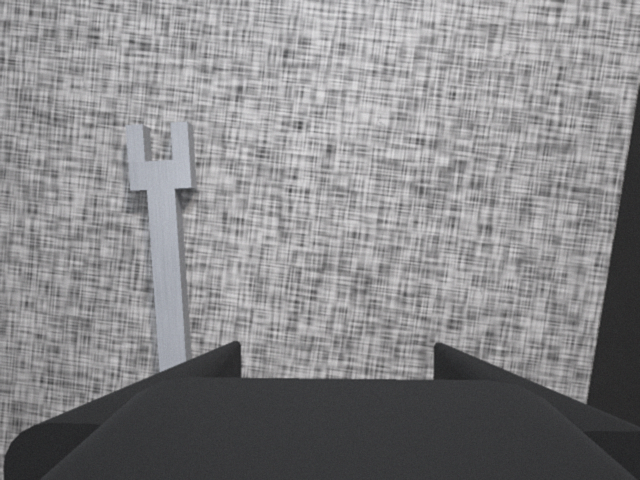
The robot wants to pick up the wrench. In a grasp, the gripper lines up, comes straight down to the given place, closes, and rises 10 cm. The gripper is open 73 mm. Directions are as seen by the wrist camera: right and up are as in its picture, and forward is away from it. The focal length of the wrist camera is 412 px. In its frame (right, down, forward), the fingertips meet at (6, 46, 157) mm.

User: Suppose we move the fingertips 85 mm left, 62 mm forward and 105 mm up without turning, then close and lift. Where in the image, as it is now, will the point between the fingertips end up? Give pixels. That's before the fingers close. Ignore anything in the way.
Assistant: (171, 129)

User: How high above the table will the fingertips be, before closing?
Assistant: 3 mm

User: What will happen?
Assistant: It's held firmly, and lifts cleanly.

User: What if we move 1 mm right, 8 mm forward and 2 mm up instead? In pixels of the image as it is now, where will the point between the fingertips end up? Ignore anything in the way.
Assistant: (338, 351)
